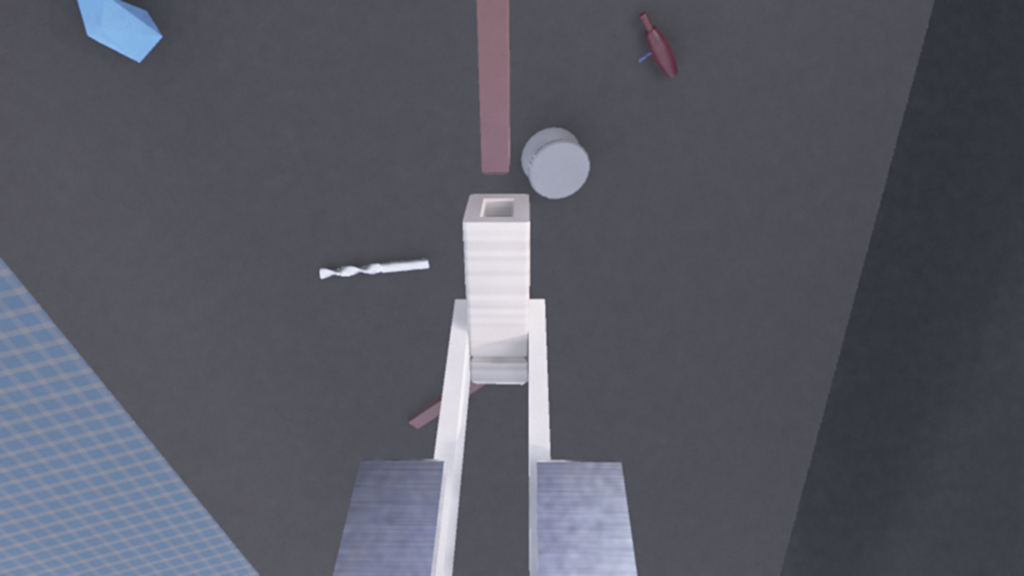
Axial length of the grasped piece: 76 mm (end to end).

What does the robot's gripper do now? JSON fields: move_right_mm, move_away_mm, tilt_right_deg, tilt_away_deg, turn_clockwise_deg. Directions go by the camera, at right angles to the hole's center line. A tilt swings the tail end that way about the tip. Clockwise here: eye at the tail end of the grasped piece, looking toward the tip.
{"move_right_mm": 0.1, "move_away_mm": -1.6, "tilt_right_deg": 0, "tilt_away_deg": 3, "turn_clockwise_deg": 0}
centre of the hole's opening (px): (497, 207)
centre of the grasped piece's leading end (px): (496, 167)
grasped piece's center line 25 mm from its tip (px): (494, 30)
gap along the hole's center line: 7.8 mm
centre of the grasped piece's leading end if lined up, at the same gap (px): (497, 169)
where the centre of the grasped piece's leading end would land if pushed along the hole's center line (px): (497, 205)
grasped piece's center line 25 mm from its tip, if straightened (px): (493, 29)
